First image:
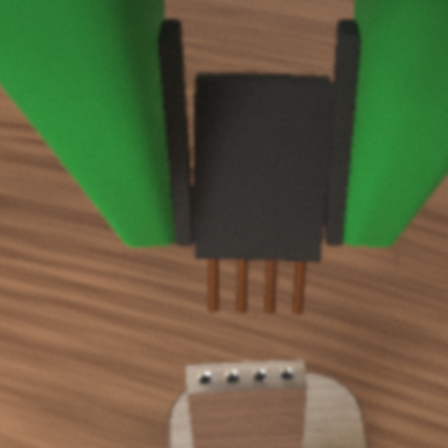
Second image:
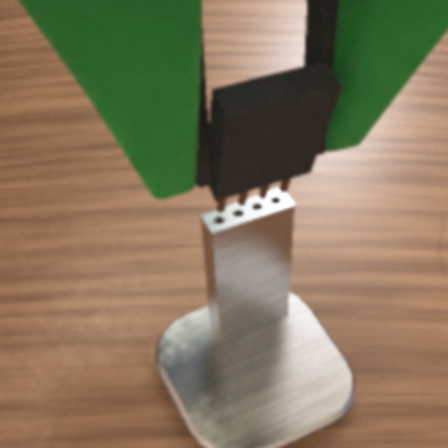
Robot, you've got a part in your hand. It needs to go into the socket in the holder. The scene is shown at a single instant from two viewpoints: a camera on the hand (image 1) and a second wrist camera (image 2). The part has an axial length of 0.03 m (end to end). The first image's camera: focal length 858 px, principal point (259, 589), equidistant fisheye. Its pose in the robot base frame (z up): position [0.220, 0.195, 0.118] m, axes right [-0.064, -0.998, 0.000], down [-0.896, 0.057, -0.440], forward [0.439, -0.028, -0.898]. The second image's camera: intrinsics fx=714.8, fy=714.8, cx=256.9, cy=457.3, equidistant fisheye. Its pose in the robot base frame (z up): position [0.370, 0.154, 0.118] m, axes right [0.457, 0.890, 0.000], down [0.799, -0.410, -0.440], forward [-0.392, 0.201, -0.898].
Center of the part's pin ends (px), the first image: (255, 311)
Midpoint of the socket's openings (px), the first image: (246, 376)
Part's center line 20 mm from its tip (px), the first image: (260, 158)
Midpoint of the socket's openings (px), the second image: (247, 209)
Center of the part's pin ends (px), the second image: (252, 199)
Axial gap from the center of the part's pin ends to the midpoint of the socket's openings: 0.007 m
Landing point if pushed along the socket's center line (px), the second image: (252, 230)
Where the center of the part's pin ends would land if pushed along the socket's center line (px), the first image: (255, 348)

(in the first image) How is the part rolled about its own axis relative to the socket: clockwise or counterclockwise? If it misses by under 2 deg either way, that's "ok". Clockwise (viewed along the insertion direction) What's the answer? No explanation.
Clockwise

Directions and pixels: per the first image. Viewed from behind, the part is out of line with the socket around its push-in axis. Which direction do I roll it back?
Counterclockwise

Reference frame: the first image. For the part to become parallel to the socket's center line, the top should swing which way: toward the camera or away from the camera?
Toward

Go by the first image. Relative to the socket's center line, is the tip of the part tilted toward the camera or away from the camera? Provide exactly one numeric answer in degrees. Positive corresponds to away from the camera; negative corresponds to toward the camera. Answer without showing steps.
-20

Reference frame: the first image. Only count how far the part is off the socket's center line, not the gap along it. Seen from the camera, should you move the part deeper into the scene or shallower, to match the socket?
Shallower

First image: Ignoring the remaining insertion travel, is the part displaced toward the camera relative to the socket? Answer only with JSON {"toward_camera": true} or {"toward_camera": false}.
{"toward_camera": false}

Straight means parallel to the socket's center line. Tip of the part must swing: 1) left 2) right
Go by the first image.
2

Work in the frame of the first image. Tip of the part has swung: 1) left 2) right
1
